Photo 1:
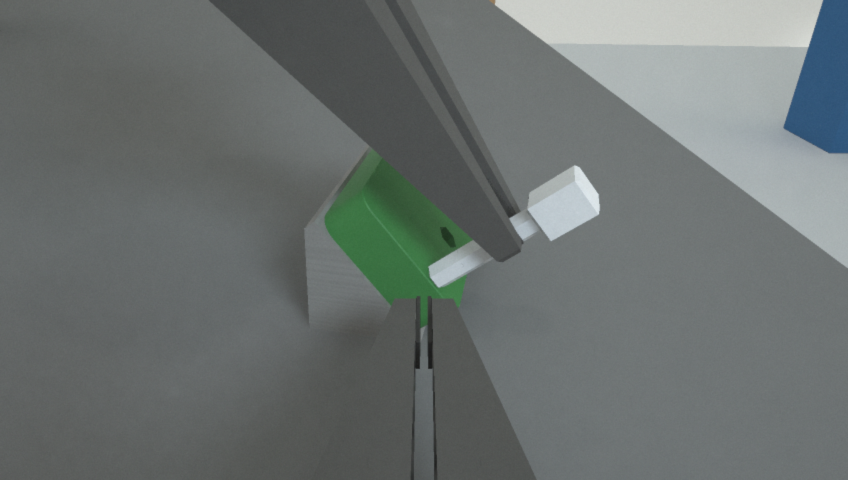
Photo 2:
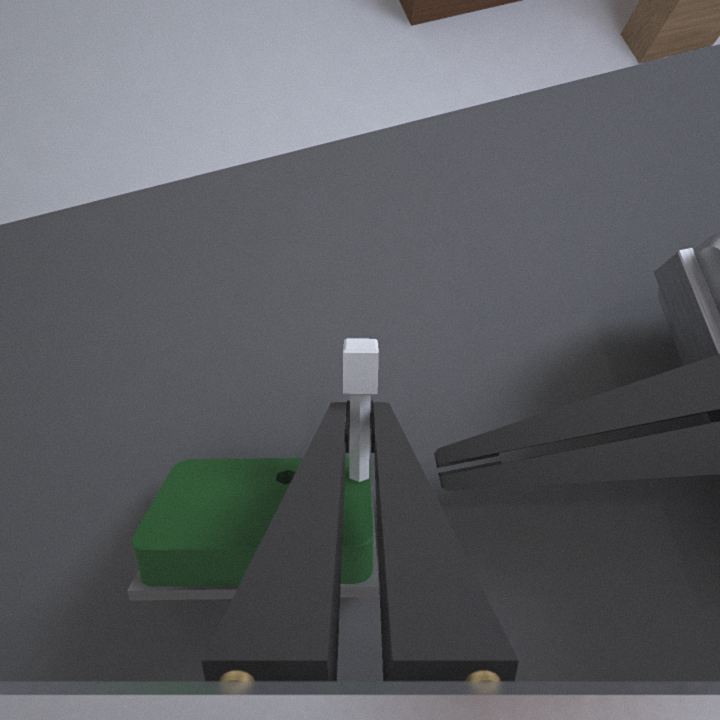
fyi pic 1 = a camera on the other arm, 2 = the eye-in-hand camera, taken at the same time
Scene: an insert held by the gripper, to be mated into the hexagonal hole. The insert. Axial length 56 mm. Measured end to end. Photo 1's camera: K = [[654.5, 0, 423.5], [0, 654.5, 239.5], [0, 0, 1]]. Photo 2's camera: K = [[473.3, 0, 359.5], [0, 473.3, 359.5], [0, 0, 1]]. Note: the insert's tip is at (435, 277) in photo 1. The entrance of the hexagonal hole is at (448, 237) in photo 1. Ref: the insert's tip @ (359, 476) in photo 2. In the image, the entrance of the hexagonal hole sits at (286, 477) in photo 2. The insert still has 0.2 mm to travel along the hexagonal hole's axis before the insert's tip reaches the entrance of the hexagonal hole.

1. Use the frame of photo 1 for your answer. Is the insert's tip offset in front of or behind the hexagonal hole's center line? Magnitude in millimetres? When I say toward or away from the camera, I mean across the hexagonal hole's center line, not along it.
26.8 mm in front

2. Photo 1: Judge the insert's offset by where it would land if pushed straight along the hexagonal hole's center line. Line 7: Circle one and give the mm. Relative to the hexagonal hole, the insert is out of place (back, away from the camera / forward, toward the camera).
Forward, toward the camera, 26.8 mm

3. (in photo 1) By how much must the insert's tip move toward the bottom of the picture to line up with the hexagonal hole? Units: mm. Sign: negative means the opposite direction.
-9.4

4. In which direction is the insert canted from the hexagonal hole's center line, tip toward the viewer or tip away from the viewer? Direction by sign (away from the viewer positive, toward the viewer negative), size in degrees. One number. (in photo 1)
1

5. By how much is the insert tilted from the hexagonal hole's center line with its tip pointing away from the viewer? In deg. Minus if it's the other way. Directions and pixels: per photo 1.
1
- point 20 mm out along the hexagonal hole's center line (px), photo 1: (494, 208)
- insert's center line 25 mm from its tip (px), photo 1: (499, 239)
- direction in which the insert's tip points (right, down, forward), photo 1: [-0.77, 0.48, 0.42]
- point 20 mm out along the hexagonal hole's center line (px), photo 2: (283, 433)
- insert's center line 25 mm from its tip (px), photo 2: (359, 420)
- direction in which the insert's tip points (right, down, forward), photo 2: [-0.01, 0.92, 0.39]
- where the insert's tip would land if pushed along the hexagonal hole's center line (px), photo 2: (359, 476)
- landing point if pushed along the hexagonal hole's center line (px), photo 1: (434, 277)

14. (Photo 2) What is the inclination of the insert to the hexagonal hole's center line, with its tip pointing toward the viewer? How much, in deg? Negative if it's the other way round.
0
